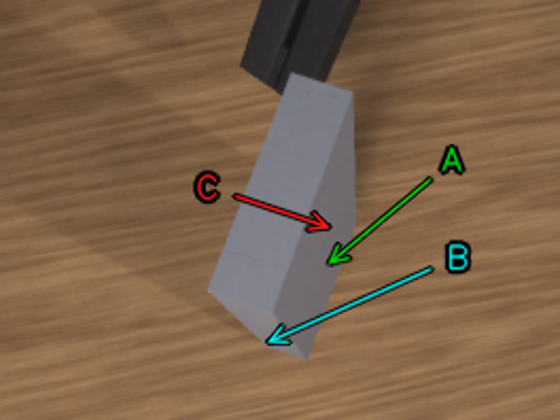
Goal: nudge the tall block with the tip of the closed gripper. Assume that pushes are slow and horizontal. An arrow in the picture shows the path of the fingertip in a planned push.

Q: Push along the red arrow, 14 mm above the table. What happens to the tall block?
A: It slides, and turns clockwise by about 40° (seen from above).
